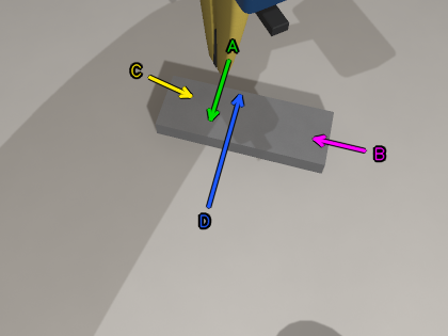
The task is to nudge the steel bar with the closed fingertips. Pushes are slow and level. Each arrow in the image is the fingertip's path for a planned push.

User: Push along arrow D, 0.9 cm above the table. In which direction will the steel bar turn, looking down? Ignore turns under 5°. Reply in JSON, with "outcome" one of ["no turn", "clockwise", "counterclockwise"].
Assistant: {"outcome": "clockwise"}
